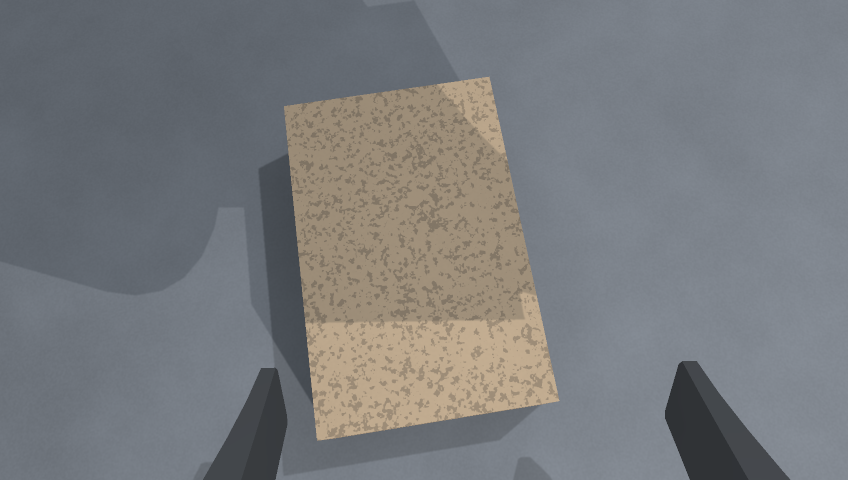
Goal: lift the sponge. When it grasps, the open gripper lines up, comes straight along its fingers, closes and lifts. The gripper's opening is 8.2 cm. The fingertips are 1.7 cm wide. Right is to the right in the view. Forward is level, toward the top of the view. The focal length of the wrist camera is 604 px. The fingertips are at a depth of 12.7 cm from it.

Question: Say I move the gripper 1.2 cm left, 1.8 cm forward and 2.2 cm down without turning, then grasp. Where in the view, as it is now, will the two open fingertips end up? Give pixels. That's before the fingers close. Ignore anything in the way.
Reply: [259, 324] and [580, 319]

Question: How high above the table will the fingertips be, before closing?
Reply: 2.6 cm

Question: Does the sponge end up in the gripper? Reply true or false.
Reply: true
